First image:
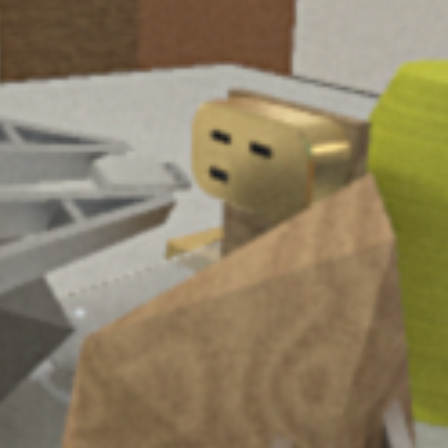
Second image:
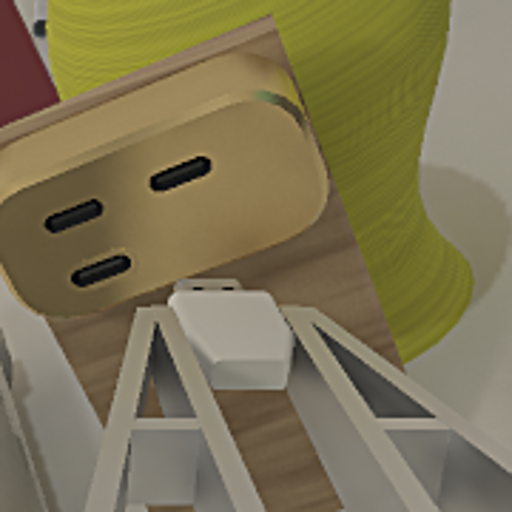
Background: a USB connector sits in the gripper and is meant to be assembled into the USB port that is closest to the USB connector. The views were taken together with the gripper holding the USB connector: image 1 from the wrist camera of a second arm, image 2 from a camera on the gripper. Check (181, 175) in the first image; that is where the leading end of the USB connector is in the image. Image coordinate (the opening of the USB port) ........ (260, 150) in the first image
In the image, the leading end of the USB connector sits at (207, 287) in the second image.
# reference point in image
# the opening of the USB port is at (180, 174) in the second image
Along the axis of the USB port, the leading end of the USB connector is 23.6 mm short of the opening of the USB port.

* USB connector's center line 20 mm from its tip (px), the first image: (114, 178)
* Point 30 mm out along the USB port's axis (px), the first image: (158, 165)
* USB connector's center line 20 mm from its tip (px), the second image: (241, 358)
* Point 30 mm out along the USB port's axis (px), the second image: (203, 295)
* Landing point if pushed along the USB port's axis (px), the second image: (188, 193)
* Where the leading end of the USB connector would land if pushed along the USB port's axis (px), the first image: (260, 163)
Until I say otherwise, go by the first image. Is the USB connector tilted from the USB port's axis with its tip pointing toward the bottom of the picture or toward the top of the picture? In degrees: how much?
Down, 5°
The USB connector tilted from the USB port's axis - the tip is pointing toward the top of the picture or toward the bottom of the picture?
Down
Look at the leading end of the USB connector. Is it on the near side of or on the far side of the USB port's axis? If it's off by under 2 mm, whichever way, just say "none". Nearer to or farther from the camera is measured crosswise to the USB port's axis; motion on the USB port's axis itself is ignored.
none
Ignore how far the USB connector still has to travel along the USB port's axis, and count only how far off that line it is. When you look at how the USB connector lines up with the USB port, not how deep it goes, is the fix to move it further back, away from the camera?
No
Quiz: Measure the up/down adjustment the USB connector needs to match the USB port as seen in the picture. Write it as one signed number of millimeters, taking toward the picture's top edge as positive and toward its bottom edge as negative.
+3 mm
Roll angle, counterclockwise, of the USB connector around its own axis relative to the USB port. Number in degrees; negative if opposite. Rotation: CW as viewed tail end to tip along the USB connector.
-27
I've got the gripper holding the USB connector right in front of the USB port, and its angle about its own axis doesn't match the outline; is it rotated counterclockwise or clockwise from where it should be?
It's rotated 27° clockwise from where it should be.
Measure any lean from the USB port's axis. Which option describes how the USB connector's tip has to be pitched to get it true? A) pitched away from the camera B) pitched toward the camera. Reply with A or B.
B
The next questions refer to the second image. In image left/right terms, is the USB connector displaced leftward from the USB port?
No
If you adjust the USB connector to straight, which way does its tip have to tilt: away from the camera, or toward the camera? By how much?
Toward the camera, 9 degrees
